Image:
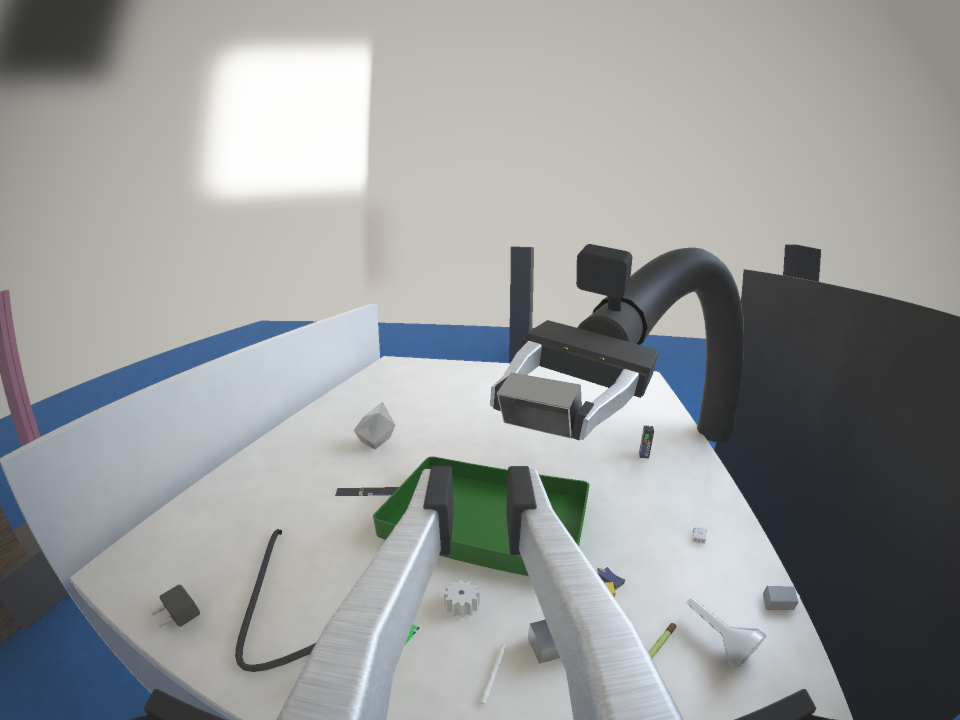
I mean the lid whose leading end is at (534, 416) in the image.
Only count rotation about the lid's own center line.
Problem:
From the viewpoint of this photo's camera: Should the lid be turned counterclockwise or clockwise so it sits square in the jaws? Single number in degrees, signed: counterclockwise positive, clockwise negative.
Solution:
-7

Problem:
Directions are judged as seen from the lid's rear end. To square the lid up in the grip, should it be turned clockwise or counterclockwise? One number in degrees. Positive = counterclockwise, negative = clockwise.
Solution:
7

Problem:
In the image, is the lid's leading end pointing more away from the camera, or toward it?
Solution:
toward

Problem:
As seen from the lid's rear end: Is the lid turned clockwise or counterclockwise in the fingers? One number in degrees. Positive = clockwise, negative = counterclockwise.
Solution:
7
